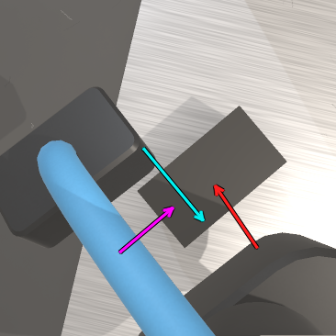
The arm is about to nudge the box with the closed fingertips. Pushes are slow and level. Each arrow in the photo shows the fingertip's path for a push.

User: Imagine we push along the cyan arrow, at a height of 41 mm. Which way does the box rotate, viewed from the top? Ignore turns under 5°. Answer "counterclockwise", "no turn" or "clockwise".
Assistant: counterclockwise
